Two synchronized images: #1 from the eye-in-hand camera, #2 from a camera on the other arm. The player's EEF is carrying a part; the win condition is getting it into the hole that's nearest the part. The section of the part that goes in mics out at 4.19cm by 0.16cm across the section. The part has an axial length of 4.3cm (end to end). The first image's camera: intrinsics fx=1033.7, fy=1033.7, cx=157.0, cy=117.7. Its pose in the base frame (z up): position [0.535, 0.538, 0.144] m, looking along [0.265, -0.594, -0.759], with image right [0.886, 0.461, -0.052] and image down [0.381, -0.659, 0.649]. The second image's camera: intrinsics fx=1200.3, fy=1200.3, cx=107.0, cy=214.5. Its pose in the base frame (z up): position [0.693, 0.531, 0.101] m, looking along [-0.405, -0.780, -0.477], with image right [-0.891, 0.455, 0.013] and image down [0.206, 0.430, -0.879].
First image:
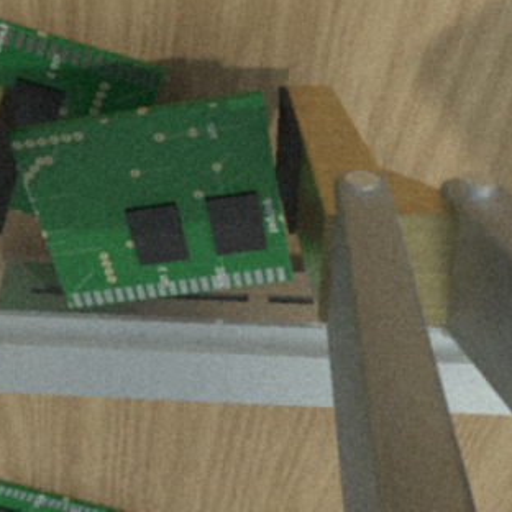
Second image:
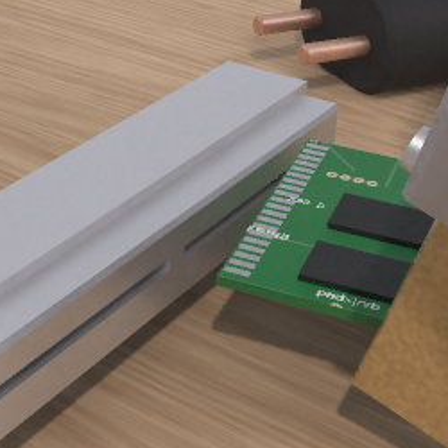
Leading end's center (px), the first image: [180, 292]
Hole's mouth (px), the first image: [138, 293]
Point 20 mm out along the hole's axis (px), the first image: [137, 221]
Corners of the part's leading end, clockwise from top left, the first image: [72, 302], [291, 274], [292, 280], [71, 309]
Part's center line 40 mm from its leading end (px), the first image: [136, 127]
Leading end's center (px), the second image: [265, 205]
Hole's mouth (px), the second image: [257, 197]
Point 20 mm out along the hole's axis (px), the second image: [377, 235]
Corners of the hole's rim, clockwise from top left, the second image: [184, 247], [320, 145], [318, 155], [183, 259]
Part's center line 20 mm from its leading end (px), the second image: [402, 237]
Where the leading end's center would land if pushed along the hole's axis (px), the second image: [232, 194]
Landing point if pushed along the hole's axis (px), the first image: [180, 311]
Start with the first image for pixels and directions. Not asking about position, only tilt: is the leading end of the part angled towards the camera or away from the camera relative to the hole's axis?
Towards
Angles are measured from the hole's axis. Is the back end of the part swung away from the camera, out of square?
Yes
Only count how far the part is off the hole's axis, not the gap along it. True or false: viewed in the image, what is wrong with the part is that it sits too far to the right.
True
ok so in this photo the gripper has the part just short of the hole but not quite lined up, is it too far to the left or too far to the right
too far to the right
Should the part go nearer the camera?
No
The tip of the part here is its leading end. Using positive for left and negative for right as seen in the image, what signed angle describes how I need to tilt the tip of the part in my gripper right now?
11°
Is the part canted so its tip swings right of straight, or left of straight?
Right
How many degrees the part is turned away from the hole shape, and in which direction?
3° counterclockwise
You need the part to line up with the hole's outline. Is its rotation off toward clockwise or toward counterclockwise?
It's off toward counterclockwise.
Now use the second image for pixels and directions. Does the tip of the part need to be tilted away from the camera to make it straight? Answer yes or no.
yes
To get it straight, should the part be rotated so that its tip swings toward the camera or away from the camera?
Away from the camera
